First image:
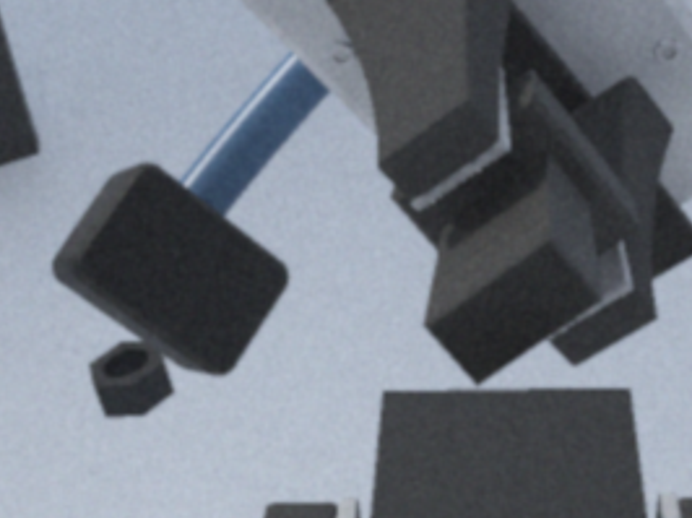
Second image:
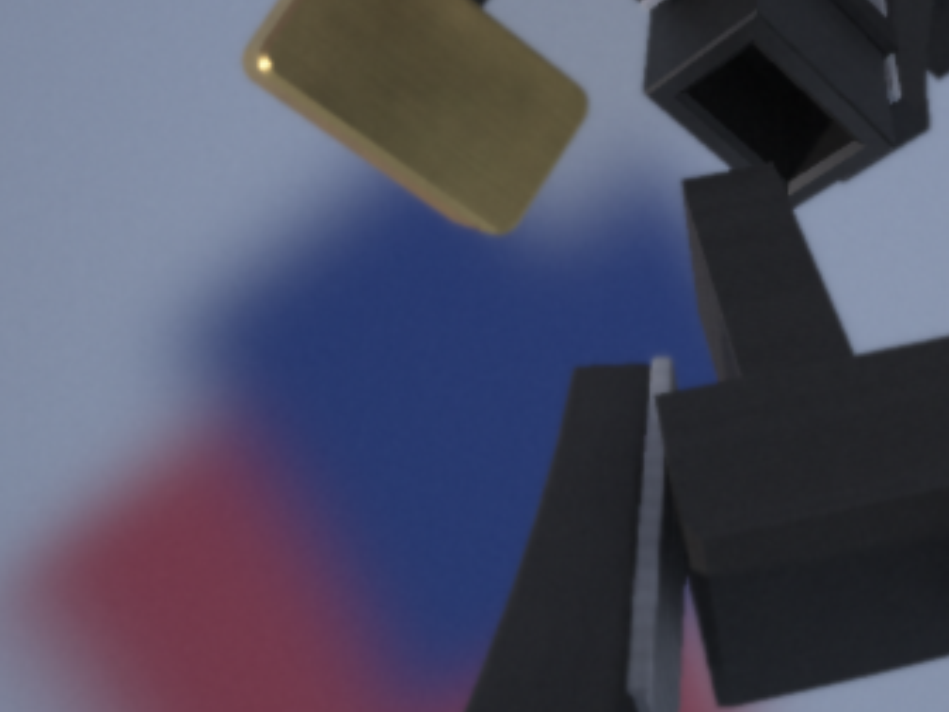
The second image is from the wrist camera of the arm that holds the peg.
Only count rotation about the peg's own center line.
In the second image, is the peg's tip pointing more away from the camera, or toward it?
away
